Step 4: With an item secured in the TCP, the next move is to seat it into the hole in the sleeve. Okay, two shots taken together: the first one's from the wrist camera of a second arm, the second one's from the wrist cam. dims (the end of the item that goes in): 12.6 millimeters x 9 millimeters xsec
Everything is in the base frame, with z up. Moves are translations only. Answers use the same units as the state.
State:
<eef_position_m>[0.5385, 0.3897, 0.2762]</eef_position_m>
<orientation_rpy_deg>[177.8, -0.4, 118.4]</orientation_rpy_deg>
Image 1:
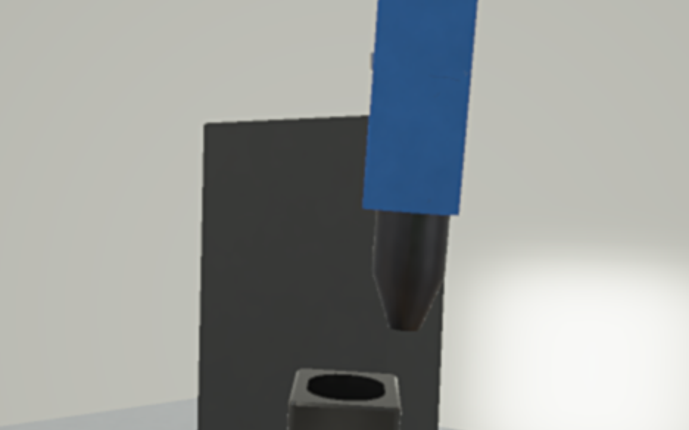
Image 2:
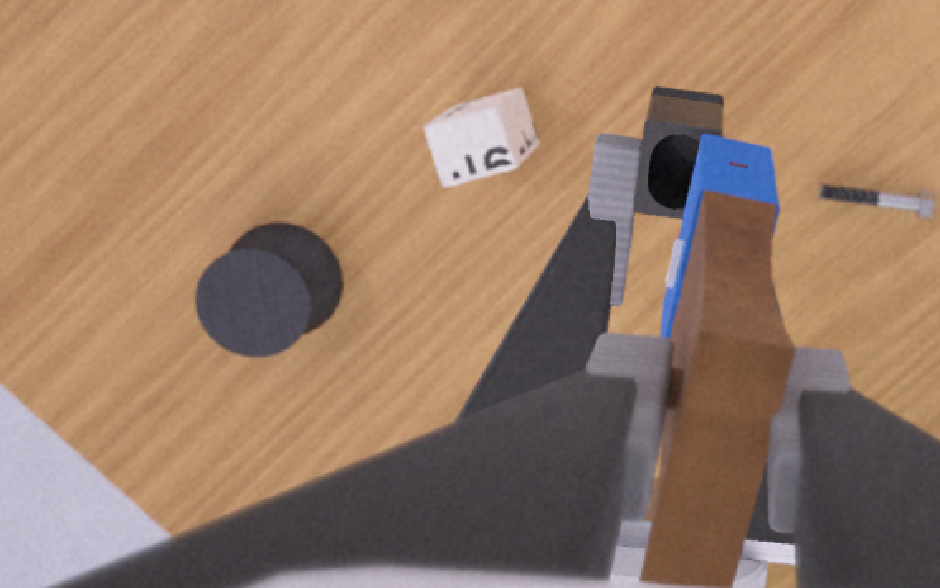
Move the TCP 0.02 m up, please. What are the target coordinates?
[0.5385, 0.3897, 0.2962]

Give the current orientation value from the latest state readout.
[177.8, -0.4, 118.4]
